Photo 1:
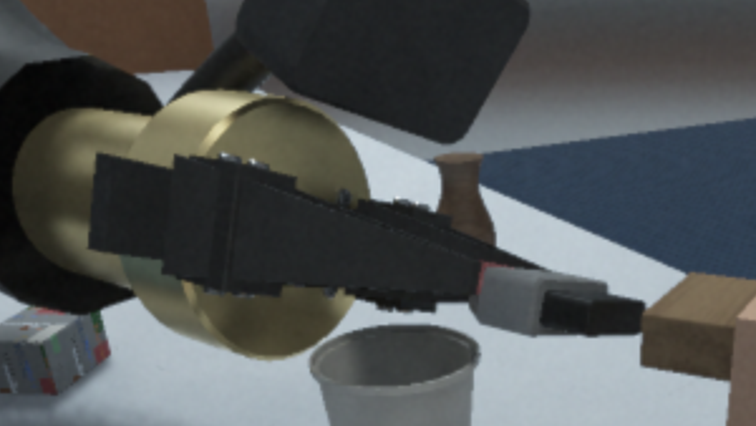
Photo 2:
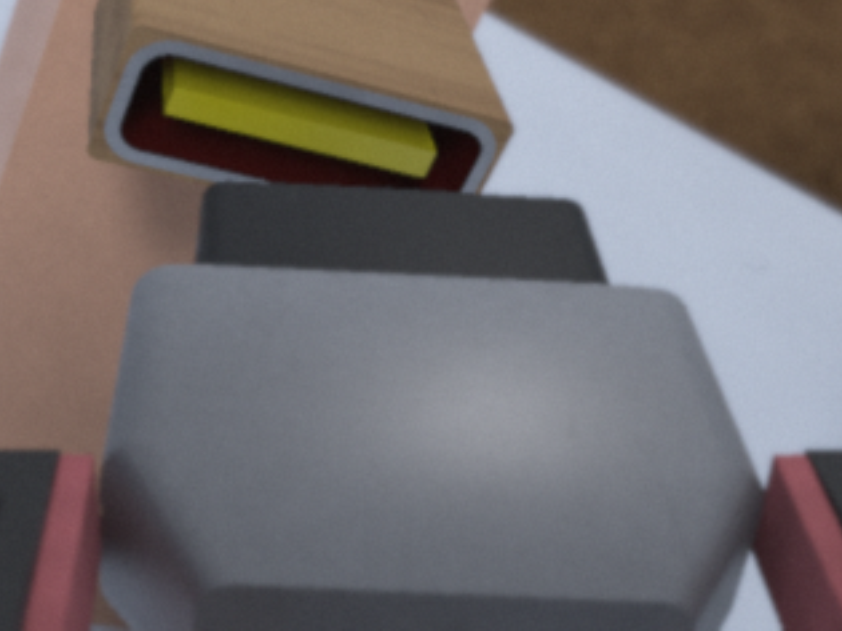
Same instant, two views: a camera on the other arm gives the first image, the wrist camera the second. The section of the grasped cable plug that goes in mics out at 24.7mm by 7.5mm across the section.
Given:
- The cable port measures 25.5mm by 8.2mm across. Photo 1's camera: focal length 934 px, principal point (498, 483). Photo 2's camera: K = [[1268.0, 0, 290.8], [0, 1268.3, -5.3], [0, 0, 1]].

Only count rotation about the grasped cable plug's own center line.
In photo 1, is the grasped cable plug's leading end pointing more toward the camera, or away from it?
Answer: toward
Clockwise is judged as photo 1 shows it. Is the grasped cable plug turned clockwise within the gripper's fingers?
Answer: no
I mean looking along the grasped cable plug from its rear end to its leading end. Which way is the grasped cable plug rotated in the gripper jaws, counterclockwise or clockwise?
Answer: clockwise
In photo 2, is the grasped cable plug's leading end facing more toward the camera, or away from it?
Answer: away
